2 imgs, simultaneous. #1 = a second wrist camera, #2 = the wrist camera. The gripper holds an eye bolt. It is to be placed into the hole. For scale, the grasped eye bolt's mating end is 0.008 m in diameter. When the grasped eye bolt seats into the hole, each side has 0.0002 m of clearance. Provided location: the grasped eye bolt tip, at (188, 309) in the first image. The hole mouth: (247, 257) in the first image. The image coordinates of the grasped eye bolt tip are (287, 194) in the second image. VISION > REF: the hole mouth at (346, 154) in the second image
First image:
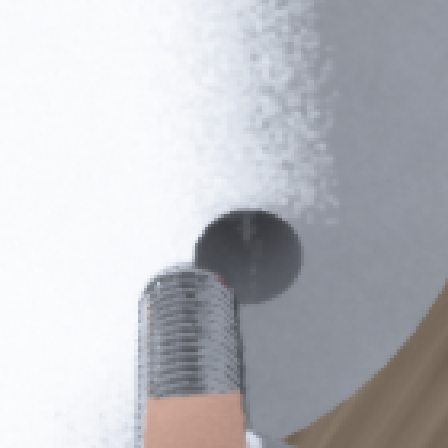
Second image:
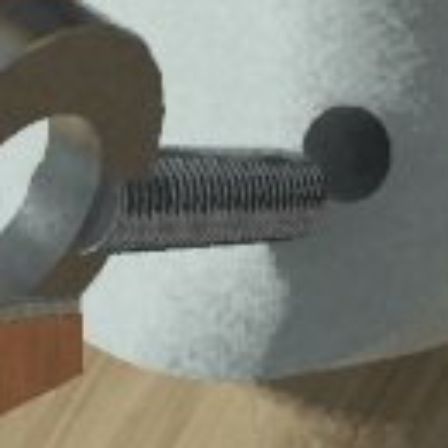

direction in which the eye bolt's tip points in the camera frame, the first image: [0.12, -0.41, 0.90]
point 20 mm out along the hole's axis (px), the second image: (236, 147)
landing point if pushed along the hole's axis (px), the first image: (187, 302)
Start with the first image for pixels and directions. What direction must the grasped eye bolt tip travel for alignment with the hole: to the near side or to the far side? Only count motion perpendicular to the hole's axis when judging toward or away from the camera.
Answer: near side
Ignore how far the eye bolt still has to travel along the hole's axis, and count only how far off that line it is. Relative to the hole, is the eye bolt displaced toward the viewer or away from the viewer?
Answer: Away from the viewer
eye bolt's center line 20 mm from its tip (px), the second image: (163, 198)
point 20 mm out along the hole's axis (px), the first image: (271, 397)
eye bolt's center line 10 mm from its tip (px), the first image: (191, 379)
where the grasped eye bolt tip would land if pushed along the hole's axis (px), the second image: (292, 194)
